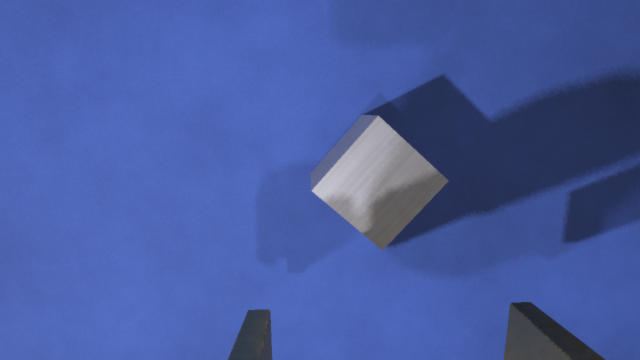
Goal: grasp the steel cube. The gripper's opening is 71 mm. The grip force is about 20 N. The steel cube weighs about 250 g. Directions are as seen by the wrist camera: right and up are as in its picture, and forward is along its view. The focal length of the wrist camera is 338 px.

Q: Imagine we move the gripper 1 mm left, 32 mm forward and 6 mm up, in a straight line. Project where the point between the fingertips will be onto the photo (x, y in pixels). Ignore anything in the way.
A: (370, 285)

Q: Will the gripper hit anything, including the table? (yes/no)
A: no
